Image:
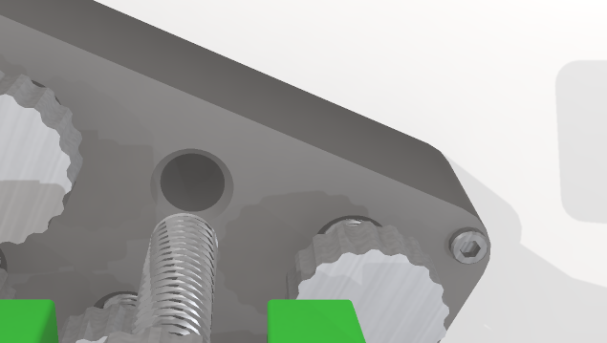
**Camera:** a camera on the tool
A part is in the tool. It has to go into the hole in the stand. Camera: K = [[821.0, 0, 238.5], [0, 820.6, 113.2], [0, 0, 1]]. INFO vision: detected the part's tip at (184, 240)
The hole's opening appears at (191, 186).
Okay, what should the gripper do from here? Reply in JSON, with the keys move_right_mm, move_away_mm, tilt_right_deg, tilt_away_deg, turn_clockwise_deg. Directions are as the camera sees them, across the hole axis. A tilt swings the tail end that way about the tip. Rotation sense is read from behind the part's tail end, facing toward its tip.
{"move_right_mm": 0.0, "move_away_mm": -0.3, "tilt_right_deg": 0, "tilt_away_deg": 0, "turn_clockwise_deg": 0}
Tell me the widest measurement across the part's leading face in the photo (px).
65 px
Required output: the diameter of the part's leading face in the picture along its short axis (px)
57 px
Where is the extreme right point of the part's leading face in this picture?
(216, 245)
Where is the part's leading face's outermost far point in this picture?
(180, 268)
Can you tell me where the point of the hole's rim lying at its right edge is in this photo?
(224, 191)
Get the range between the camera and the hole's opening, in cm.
13.7 cm
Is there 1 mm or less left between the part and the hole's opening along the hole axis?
No
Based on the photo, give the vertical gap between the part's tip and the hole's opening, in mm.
17 mm
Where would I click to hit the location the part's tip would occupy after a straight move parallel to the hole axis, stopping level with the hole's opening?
(191, 188)
